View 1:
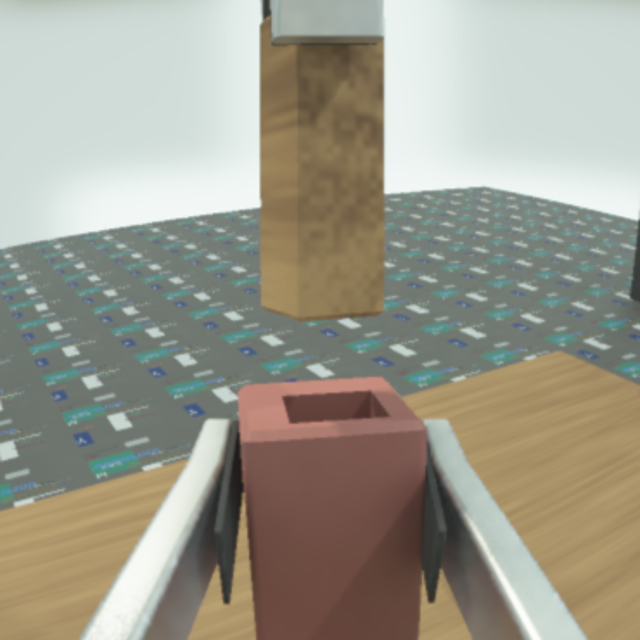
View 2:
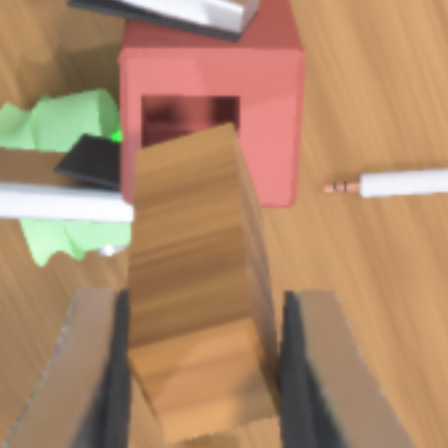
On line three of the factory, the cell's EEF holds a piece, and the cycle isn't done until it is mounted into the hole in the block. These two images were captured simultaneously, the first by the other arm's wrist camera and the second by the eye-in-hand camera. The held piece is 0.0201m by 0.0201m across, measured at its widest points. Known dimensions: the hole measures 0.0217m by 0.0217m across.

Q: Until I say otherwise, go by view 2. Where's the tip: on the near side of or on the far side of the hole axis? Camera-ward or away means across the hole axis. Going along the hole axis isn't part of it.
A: near side

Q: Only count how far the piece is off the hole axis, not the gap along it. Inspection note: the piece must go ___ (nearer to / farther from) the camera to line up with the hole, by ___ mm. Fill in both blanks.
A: Farther from, 1.9 mm

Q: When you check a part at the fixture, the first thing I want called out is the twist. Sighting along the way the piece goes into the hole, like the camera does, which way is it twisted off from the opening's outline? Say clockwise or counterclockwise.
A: counterclockwise

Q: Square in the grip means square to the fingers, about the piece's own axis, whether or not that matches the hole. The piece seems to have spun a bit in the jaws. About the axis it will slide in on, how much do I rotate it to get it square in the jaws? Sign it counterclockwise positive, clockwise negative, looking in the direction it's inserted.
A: -19°

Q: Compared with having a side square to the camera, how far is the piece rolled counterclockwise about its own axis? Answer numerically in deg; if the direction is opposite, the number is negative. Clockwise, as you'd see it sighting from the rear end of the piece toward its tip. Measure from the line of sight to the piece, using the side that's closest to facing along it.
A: 16

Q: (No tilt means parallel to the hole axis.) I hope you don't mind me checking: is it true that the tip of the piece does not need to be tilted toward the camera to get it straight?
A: Yes

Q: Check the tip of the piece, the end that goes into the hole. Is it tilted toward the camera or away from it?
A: Toward the camera

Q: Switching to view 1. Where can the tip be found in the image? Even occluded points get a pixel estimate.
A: (320, 313)

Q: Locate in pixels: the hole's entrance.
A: (333, 405)

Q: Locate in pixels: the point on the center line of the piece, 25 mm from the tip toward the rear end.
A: (320, 199)

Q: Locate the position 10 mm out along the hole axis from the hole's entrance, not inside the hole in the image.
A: (332, 362)

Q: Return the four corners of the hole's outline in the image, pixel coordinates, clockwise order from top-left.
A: (281, 395), (370, 390), (391, 416), (289, 423)

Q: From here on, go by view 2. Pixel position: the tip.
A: (199, 175)

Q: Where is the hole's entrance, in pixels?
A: (190, 140)

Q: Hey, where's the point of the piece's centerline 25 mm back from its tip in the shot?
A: (201, 241)

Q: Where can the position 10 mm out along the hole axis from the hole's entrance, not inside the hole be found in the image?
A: (190, 160)

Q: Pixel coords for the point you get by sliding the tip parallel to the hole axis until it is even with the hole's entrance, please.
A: (198, 132)

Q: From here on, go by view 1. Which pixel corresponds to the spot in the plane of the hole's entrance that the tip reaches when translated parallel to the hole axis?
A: (323, 404)
